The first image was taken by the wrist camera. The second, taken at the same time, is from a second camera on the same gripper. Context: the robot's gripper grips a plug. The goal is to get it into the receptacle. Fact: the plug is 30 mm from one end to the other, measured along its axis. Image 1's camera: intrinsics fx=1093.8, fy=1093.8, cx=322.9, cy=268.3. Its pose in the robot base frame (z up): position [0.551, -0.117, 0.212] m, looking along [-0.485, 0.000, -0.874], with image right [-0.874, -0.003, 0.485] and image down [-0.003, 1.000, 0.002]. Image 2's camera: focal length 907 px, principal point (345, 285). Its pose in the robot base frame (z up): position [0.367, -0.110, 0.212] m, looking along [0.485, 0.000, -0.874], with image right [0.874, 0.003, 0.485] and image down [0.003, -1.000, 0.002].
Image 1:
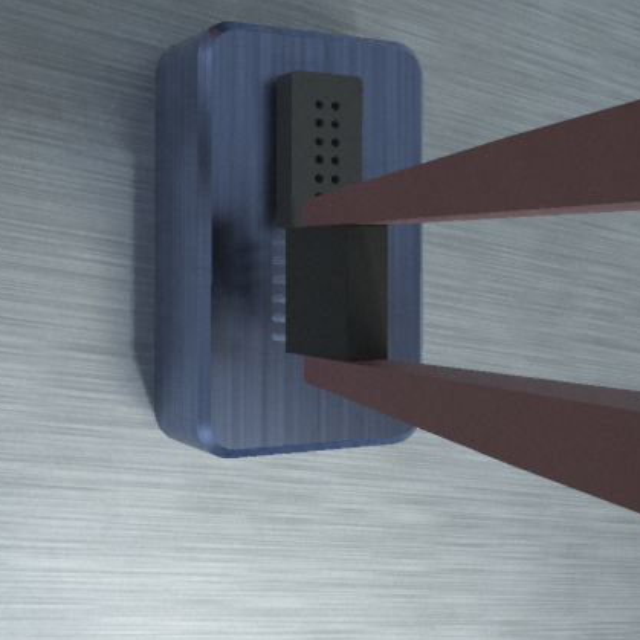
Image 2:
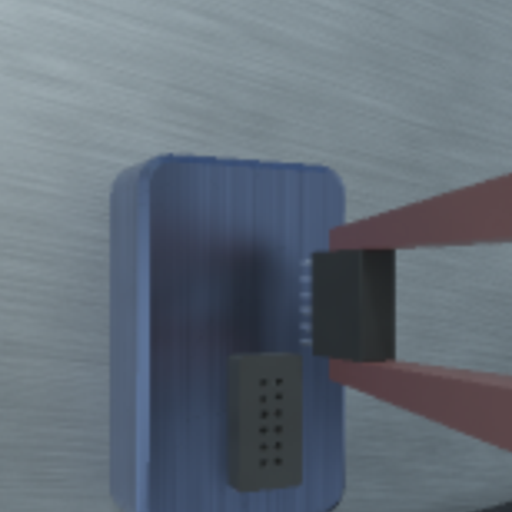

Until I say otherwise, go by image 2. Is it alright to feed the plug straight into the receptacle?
Not yet. Shift the plug 27.4 mm down in the image and 4.1 mm closer to the camera. Then slide it straight in.
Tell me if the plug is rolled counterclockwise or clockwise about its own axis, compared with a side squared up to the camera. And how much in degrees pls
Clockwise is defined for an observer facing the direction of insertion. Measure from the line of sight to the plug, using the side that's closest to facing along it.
counterclockwise, 3 degrees
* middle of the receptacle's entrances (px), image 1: (327, 150)
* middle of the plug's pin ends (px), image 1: (283, 289)
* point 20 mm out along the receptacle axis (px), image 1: (383, 140)
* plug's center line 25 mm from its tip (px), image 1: (352, 291)
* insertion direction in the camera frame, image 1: [-0.49, 0.00, 0.87]
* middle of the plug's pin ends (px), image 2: (310, 302)
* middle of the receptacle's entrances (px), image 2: (271, 422)
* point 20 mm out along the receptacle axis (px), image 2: (313, 436)
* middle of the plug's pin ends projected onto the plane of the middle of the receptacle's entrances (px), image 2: (309, 302)
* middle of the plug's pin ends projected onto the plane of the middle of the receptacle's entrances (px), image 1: (283, 289)
